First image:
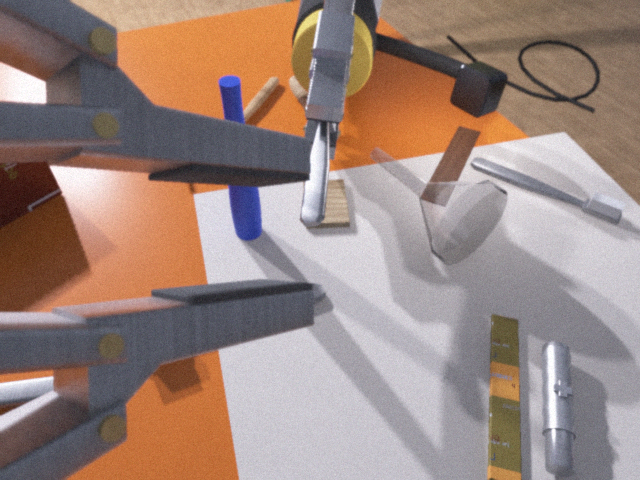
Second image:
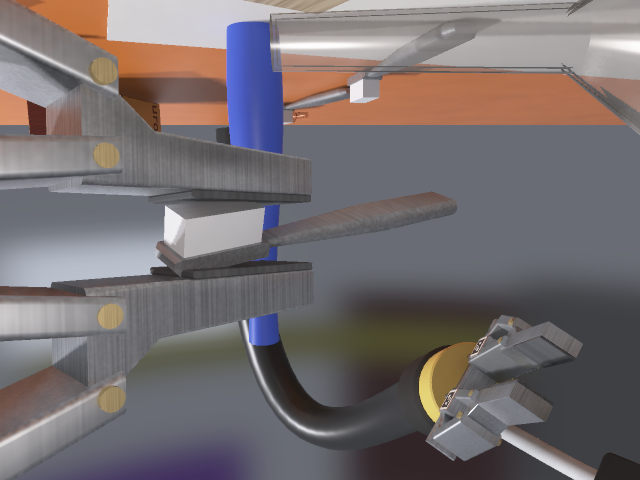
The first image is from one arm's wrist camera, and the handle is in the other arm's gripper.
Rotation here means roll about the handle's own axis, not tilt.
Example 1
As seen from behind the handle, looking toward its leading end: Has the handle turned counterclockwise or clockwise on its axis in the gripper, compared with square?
Clockwise
